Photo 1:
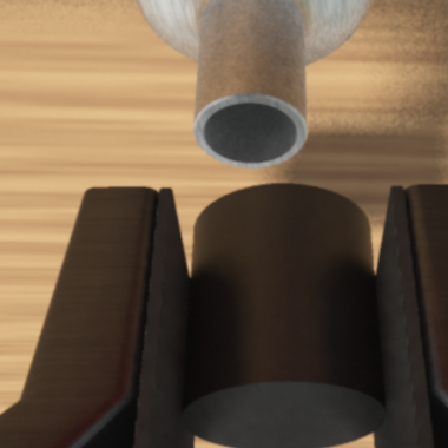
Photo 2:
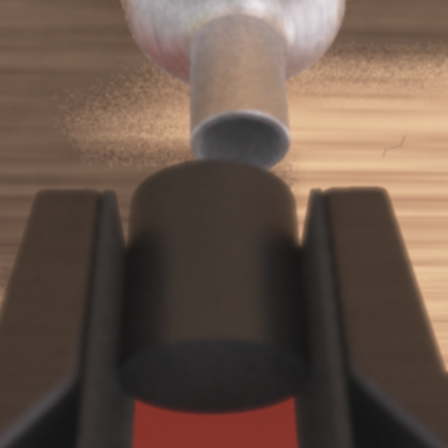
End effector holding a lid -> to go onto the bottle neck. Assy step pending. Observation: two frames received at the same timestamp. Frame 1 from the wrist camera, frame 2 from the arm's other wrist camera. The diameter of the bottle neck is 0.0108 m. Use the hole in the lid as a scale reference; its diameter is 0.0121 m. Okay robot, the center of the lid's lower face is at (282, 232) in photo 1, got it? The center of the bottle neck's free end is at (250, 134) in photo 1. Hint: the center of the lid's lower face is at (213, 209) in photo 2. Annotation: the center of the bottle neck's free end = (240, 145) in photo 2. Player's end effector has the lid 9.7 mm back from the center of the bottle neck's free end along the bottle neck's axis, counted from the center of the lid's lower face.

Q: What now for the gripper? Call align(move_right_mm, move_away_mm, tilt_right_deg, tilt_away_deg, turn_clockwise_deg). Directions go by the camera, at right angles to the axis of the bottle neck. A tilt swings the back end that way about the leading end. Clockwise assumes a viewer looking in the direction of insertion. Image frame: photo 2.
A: align(2.9, 2.2, 0, 1, 0)
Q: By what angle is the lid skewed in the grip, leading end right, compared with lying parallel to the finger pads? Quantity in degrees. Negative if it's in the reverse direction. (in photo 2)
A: 0
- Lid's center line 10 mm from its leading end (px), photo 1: (283, 334)
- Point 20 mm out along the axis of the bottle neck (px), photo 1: (246, 325)
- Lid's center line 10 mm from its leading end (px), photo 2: (214, 301)
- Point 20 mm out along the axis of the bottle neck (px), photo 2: (246, 315)
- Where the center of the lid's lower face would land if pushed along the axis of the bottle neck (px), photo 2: (212, 132)
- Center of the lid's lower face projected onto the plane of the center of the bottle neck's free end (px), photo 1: (281, 148)
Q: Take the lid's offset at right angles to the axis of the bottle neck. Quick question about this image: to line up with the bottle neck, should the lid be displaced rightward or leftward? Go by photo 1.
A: It should be displaced leftward.
